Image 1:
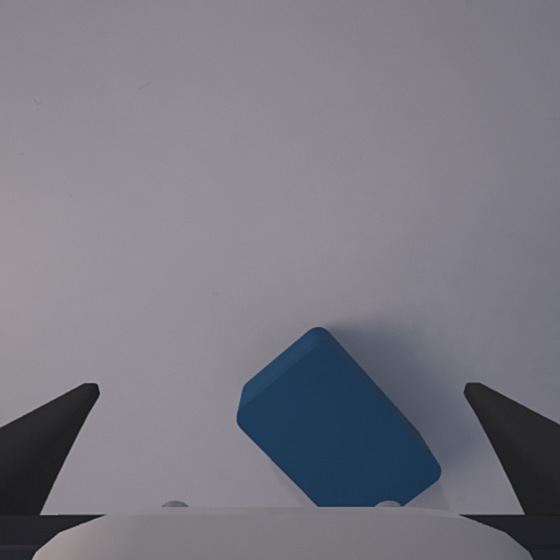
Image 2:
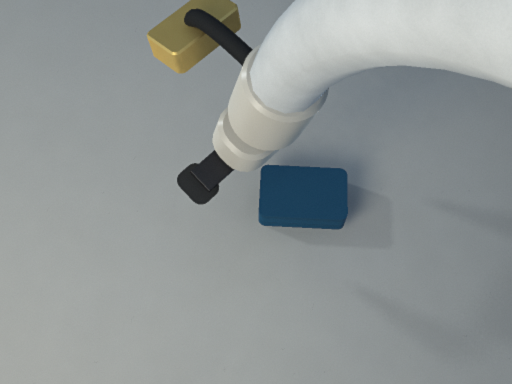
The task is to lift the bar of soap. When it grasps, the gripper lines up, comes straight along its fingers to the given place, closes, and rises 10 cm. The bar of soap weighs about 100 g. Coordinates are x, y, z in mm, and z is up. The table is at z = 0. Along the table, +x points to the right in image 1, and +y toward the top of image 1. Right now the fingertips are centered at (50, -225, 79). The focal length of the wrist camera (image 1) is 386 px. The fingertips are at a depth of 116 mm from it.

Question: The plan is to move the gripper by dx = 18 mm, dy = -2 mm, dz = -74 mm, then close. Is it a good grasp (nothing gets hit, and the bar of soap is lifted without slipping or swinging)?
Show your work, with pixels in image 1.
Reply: Open fingertips: (205, 325) and (429, 324)
Their height above the table: 5 mm
Way in: clear.
The fingers overlap it by 22 mm from their tips.
They meet a corner or a slope.
That's too steep for friction to hold.
Answer: No.

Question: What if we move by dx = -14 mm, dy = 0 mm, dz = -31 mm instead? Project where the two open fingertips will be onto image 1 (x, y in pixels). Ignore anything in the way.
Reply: (100, 351) and (389, 351)
